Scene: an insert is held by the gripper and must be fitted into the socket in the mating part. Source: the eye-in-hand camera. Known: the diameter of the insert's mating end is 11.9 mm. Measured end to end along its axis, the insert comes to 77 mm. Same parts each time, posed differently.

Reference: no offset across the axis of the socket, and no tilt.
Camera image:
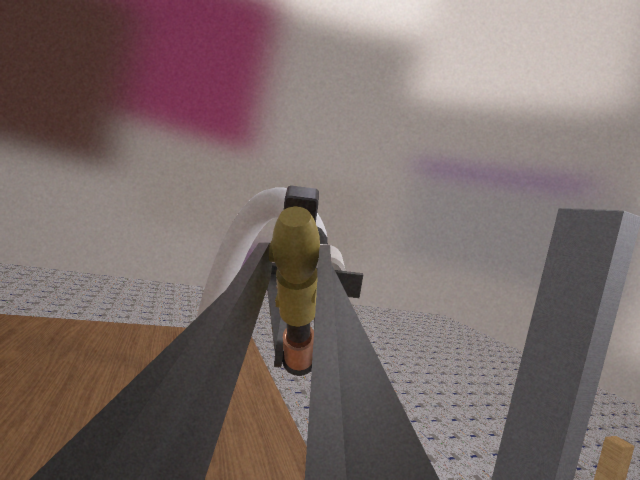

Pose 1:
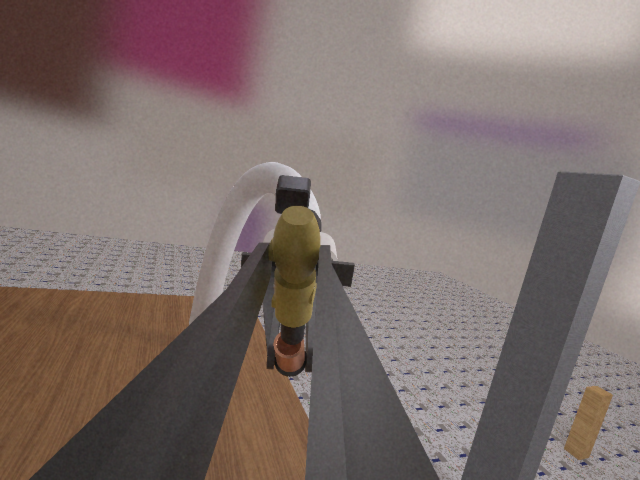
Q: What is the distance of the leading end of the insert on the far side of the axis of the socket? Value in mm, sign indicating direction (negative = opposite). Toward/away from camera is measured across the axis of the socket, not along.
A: -2.4
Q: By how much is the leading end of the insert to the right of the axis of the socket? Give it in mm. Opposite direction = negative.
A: 2.2
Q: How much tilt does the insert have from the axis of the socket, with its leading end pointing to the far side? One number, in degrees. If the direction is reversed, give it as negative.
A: -8

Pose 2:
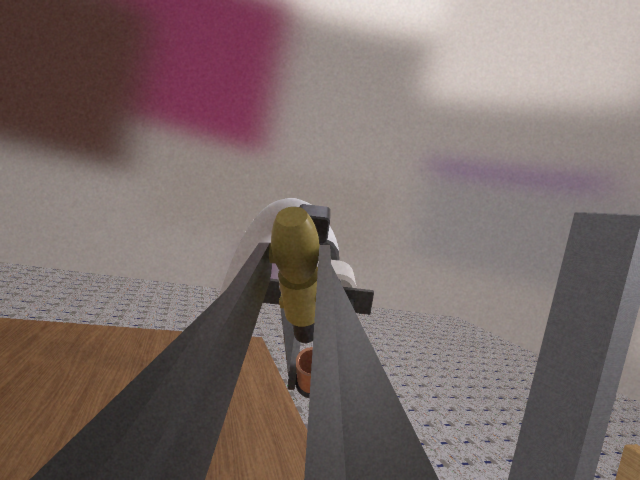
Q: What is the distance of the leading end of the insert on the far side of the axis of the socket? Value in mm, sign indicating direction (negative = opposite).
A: 5.2
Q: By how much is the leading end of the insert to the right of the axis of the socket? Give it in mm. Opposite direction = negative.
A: -2.2
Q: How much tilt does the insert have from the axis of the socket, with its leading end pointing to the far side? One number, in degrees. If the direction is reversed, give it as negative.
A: 0

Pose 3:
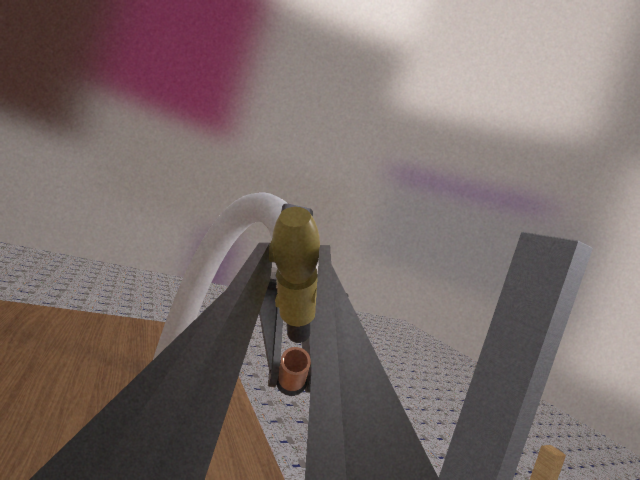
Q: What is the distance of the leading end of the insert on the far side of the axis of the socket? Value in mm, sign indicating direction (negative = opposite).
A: 1.8
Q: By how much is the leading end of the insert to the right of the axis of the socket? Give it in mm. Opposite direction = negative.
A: -1.4
